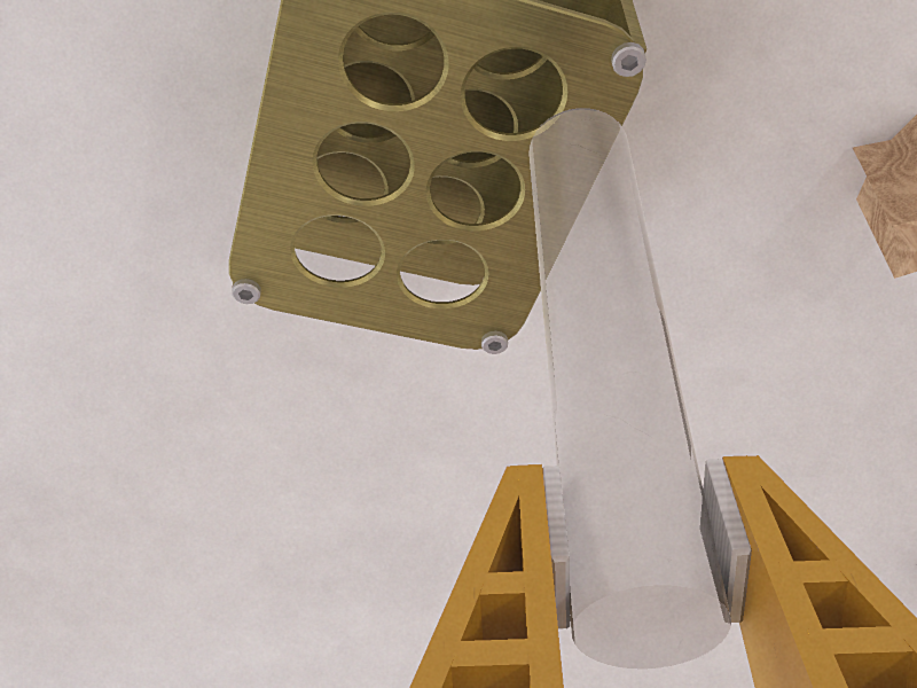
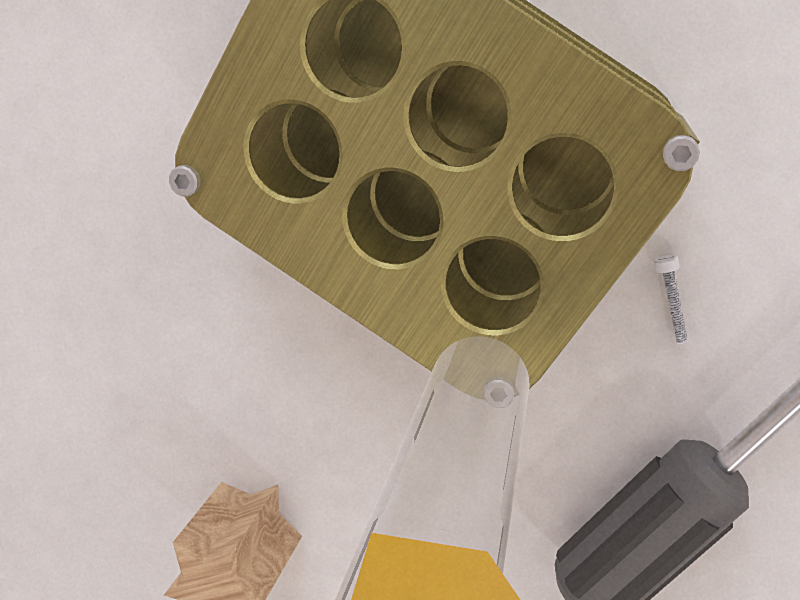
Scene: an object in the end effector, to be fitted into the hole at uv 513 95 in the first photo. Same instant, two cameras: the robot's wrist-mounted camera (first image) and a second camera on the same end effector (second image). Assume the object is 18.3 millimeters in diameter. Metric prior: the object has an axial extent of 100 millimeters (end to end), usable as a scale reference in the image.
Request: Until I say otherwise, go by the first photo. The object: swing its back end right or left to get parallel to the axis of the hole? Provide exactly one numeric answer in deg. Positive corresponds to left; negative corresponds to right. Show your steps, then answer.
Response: Leading end at (578, 148)
50 mm back along its center line: (606, 333)
If it were straight, that would be at (612, 338)
The difference has a component of 6.0 px left
At about 6.69 px/mm, that's 6.0 / 6.69 = 0.9 mm
Its back end leans asin(0.9 / 50) = 1° that way, so its leading end points right
=> -1

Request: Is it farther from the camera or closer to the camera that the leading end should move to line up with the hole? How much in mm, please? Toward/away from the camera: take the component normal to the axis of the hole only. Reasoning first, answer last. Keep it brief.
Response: The first photo: leading end at (578, 148), hole at (513, 95)
The second photo: leading end at (480, 380), hole at (492, 286)
Let g be the gap along the axis, d the offset away from the first photo's camera, and s the offset to the right in the first photo
s ≈ 10.8 mm
In the first photo it looks 11.0 mm out along the axis: 0.53 g + 0.85 d - 0.04 s = 11.0
In the second photo it looks 4.8 mm across the axis (right is positive): -0.96 d + 0.26 s = 4.8
Solving: g = 24.9 mm, d = -2.1 mm
=> 2.1 mm farther

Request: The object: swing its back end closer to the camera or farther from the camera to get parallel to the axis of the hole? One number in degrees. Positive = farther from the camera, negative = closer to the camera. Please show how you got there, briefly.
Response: If it were straight, the object would be seen about 35° from end-on
It's seen about 34° from end-on
Its back end leans 35 - 34 = 1° closer to the camera, so its leading end points farther from the camera
=> +1
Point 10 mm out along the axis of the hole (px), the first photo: (517, 122)
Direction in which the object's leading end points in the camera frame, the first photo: [0.00, -0.69, 0.72]
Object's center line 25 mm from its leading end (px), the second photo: (464, 437)
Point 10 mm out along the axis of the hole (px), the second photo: (486, 301)
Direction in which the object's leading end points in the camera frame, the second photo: [0.19, -0.29, 0.94]
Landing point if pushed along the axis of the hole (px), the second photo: (496, 335)
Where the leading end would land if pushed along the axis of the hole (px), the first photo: (565, 77)

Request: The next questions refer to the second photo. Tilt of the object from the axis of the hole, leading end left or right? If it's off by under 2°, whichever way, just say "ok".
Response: ok
